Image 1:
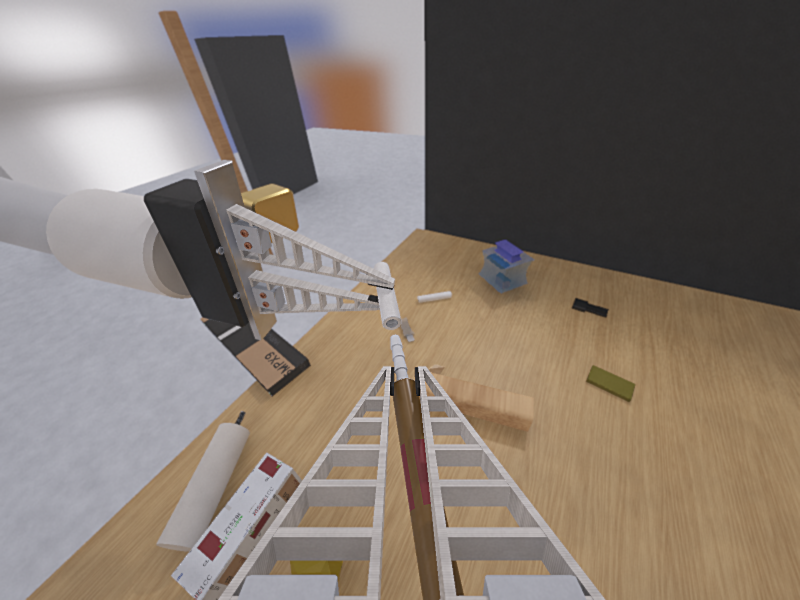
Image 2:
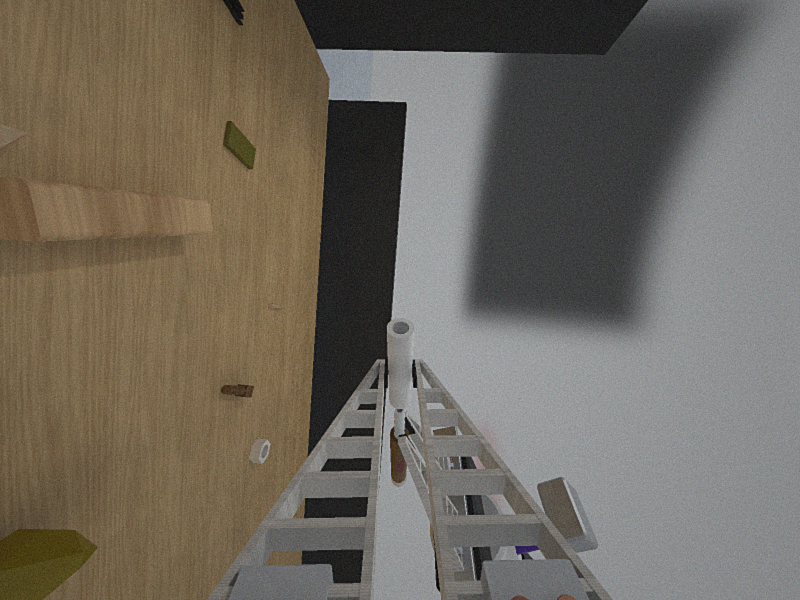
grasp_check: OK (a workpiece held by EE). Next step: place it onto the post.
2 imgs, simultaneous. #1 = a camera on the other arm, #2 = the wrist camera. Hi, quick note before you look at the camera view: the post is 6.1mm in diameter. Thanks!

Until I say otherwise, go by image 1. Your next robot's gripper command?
It's lined up and straight, so guide it straight on.
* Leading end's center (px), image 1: (392, 323)
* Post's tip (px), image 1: (394, 337)
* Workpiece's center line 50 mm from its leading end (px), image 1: (381, 271)
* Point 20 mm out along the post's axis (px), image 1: (390, 311)
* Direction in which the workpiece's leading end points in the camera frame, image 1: [0.16, 0.64, -0.75]
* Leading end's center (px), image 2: (399, 399)
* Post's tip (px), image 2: (399, 409)
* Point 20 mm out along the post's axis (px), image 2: (399, 389)
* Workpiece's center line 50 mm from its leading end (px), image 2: (400, 332)
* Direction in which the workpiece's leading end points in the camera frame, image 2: [-0.01, 0.74, 0.67]
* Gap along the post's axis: 11 mm
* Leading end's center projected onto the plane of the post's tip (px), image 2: (399, 410)
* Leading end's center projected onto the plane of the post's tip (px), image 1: (394, 337)
